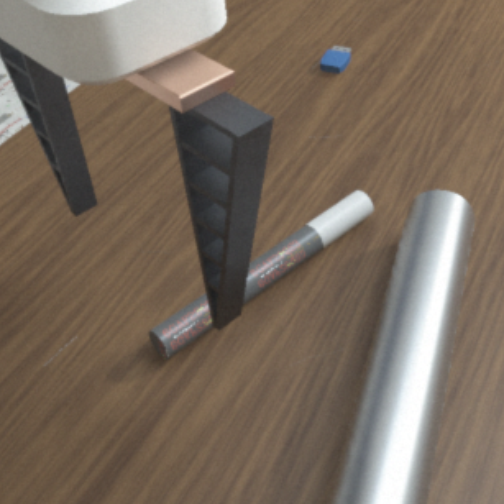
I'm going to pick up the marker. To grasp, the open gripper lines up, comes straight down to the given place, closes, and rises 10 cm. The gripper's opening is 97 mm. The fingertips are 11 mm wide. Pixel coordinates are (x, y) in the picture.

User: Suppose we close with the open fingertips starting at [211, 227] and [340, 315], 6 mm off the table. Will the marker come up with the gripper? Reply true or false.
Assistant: true
